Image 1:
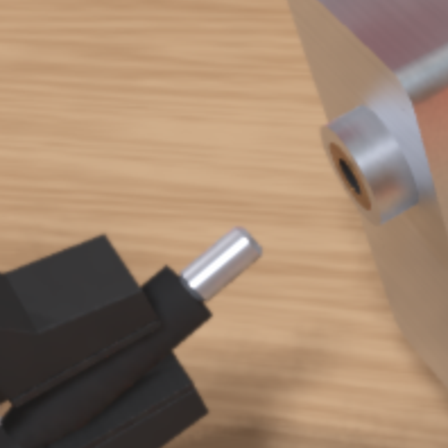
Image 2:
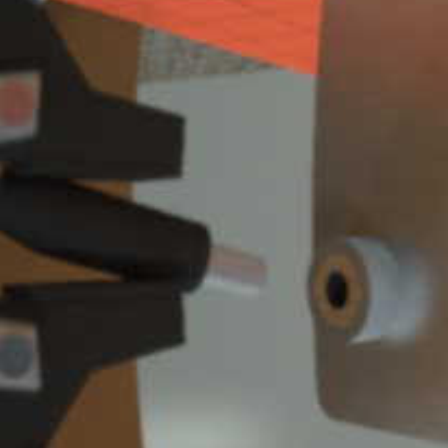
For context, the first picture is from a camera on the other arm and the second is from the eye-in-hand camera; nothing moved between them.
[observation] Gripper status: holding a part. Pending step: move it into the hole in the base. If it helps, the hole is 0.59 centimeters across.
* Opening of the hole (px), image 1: (350, 176)
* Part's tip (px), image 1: (253, 237)
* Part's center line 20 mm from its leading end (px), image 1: (136, 335)
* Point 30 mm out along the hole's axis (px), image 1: (151, 285)
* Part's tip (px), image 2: (260, 276)
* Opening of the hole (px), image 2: (337, 290)
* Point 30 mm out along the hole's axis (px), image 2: (164, 301)
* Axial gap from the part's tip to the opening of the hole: 15.3 mm
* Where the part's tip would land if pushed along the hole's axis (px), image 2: (343, 272)
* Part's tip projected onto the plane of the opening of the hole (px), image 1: (349, 184)
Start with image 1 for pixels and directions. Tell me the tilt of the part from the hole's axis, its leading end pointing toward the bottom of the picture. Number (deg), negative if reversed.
-11.5
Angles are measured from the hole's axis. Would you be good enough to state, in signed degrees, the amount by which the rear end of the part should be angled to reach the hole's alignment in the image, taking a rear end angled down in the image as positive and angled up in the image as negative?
-11.5°
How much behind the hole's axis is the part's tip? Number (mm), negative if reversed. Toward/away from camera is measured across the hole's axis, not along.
2.9
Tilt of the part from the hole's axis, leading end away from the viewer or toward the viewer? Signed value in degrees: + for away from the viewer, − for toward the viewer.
-8.5
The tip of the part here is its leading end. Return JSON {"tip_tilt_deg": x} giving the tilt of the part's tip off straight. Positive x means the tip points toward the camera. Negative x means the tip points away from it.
{"tip_tilt_deg": 8.5}
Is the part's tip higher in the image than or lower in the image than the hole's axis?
Lower
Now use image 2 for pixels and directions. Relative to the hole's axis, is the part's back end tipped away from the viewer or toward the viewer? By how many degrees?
Away, 0.7°
